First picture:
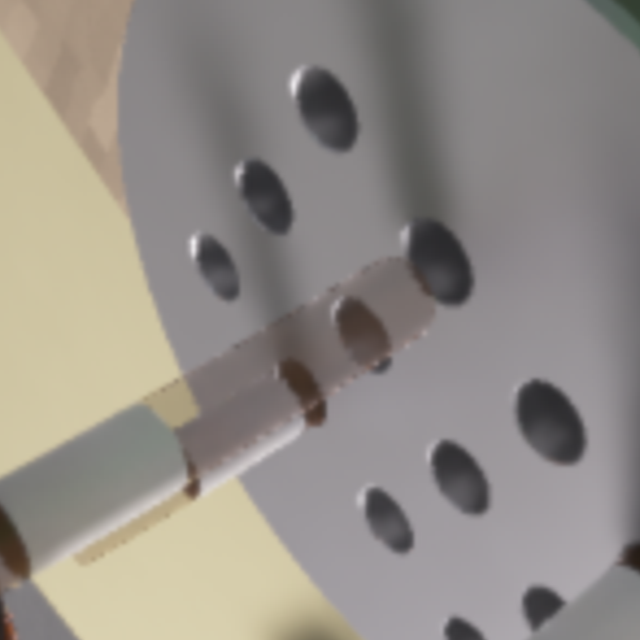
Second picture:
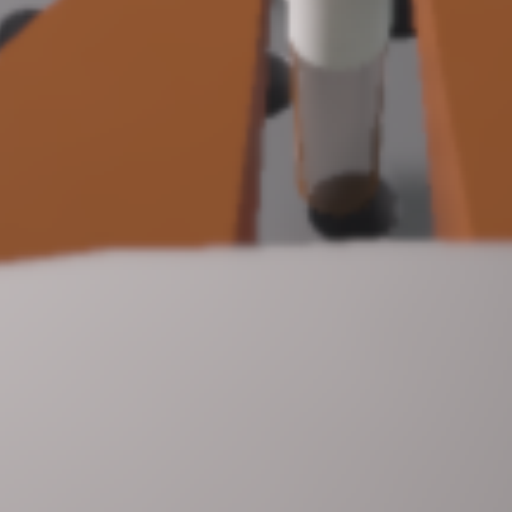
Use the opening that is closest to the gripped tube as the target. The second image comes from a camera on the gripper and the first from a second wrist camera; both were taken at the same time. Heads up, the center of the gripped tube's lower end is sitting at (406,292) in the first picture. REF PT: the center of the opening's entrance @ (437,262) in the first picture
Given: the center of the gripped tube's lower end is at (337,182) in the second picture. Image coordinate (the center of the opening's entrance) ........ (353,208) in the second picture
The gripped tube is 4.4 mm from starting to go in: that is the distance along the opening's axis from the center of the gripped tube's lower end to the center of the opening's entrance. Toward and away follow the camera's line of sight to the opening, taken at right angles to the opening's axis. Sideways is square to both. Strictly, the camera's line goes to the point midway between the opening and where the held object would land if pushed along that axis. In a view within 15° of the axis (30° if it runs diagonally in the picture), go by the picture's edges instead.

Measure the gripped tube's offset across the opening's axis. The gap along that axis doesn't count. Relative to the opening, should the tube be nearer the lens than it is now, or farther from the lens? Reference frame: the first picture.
Nearer
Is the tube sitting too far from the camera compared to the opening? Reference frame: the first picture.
Yes
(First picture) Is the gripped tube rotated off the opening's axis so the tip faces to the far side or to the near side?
far side
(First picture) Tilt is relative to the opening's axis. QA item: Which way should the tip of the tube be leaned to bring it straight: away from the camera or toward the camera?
The tip should be leaned 3.3° toward the camera.
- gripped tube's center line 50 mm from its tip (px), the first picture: (45,510)
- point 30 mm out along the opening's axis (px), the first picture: (236,388)
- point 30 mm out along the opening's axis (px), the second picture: (349,81)
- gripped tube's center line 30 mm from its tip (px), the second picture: (339,60)
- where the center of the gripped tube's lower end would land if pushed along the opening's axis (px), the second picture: (338,198)
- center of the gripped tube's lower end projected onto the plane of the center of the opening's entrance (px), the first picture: (432,276)
